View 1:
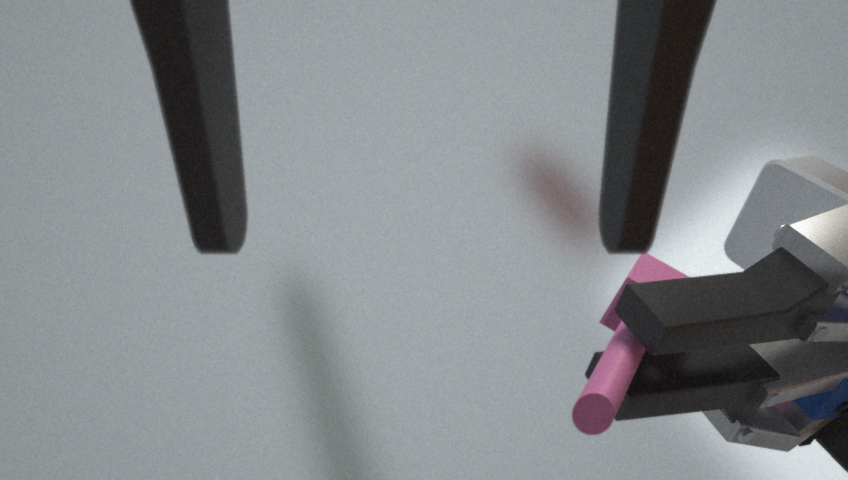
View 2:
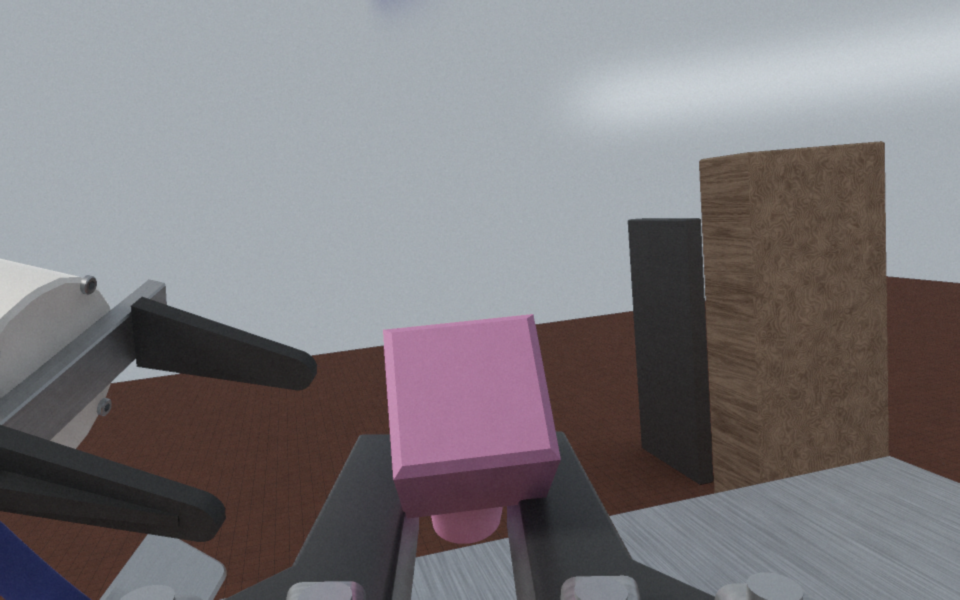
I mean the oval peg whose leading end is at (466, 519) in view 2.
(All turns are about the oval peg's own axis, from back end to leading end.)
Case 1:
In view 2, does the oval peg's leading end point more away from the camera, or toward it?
away
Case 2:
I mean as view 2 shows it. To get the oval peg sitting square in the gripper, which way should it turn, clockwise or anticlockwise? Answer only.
clockwise
